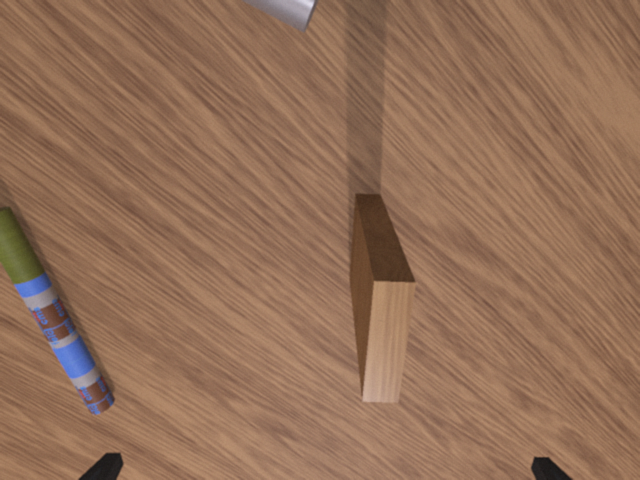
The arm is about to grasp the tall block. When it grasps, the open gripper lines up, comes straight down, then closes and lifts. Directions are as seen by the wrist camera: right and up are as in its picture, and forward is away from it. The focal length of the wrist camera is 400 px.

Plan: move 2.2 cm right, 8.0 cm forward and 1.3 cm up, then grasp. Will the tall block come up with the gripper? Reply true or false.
true

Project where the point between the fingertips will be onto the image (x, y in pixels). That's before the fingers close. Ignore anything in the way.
[371, 332]

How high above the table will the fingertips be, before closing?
5.9 cm
